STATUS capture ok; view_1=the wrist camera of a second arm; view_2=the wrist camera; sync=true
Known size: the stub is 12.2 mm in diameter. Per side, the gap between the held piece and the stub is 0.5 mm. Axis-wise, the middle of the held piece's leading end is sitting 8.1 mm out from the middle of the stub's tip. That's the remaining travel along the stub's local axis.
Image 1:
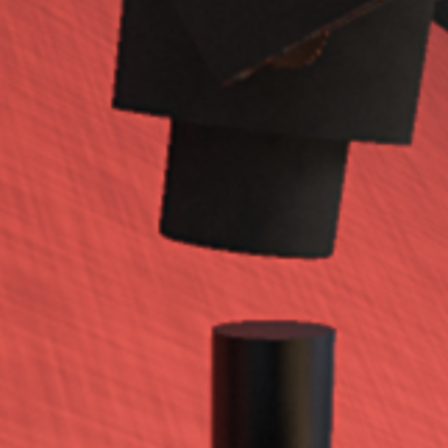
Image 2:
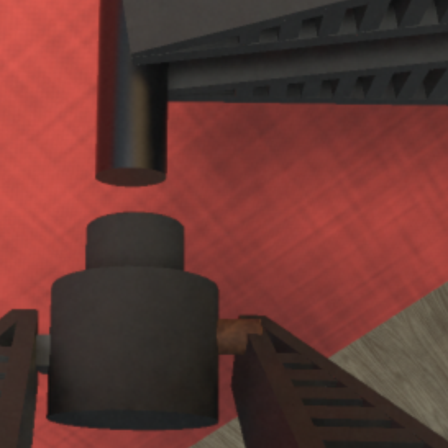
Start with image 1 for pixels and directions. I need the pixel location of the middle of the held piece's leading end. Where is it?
[245, 245]
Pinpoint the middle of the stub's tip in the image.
[273, 328]
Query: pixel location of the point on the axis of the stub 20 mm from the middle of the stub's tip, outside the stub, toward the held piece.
[277, 116]
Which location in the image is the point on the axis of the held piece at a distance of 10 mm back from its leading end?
[259, 137]
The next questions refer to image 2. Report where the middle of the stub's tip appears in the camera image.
[130, 177]
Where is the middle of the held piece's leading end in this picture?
[135, 228]
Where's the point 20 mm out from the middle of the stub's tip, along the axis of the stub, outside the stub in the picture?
[128, 293]
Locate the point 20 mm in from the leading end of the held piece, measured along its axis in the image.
[133, 341]
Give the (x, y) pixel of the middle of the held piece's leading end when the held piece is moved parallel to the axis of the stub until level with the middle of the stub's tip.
[136, 182]
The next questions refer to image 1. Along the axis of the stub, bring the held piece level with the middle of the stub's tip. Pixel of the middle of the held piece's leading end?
[244, 330]
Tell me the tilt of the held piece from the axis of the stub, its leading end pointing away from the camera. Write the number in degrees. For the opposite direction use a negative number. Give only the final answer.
0.3
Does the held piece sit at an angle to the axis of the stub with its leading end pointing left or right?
left
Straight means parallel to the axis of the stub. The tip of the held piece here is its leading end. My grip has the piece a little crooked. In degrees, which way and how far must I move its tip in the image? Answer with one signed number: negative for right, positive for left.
-6.7°
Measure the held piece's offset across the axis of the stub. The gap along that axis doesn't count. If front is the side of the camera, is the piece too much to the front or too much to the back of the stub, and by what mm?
Too much to the front, 1 mm.
